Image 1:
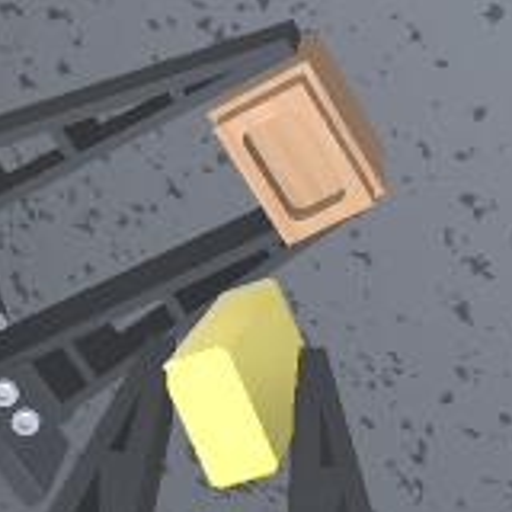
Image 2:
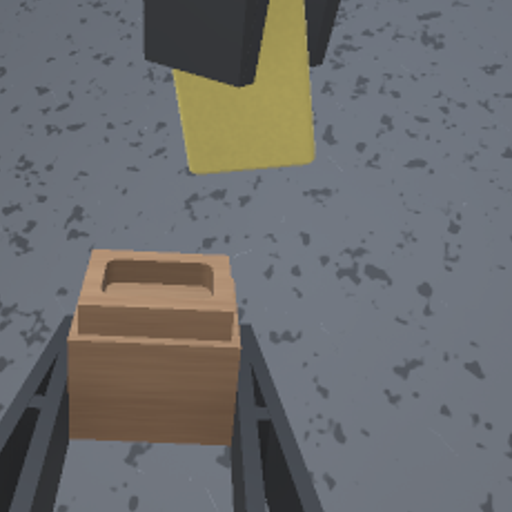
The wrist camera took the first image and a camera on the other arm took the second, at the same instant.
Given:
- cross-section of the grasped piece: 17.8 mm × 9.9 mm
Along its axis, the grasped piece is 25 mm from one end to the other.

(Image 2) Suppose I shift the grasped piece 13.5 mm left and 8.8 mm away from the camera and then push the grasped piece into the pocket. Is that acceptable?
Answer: Not yet. Tilt the grasped piece's rear end 11° right and 4° away from the camera, pivoting on its leading end. Turn it 5° counterclockwise, as seen from its rear end. Then make that move, and push it straight in.

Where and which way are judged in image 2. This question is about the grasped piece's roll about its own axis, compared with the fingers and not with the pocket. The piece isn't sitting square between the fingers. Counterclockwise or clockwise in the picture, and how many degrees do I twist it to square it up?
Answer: Clockwise, 29°
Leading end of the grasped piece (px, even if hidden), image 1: (269, 336)
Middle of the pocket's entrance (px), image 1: (294, 166)
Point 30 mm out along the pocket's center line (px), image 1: (277, 250)
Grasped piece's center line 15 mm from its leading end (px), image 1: (240, 384)
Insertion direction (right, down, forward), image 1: [0.07, -0.33, 0.94]
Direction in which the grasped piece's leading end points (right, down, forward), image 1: [0.22, -0.18, 0.96]
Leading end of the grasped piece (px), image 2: (252, 156)
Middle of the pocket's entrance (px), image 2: (158, 278)
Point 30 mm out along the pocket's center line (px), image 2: (165, 115)
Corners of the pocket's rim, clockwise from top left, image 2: (107, 258), (212, 263), (214, 299), (99, 294)
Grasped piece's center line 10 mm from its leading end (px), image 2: (244, 92)
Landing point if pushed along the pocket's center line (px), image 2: (236, 313)
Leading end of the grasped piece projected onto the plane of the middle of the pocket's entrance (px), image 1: (285, 249)
